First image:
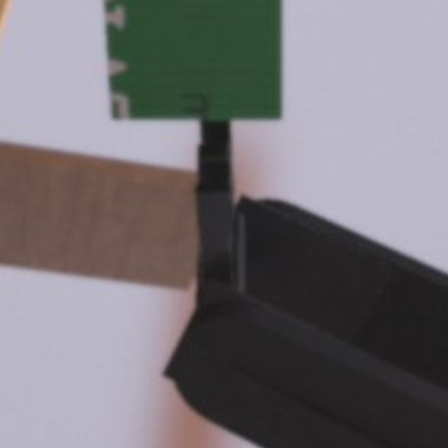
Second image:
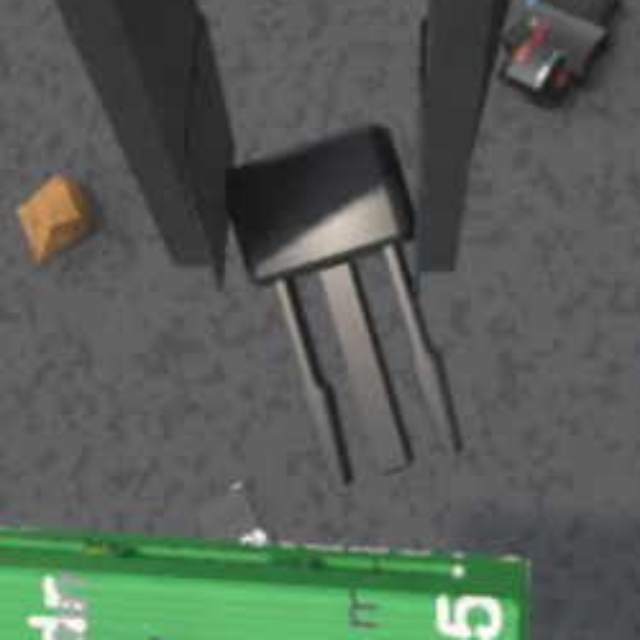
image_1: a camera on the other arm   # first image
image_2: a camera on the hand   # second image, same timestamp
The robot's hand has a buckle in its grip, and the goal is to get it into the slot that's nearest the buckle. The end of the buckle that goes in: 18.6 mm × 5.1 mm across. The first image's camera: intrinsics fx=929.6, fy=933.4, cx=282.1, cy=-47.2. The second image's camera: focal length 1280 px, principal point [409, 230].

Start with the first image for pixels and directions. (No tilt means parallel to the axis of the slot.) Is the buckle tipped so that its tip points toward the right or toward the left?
Its tip points toward the left.
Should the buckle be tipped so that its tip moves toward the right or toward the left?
Its tip should move toward the right.
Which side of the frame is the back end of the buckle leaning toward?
Right
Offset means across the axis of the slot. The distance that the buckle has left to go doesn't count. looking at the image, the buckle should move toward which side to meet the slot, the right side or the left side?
the left side
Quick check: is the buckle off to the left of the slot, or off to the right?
It's off to the right.
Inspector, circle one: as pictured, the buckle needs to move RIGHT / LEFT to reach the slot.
Left
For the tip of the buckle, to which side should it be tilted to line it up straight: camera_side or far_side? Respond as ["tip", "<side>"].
["tip", "far_side"]
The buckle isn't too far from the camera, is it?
No, it isn't.
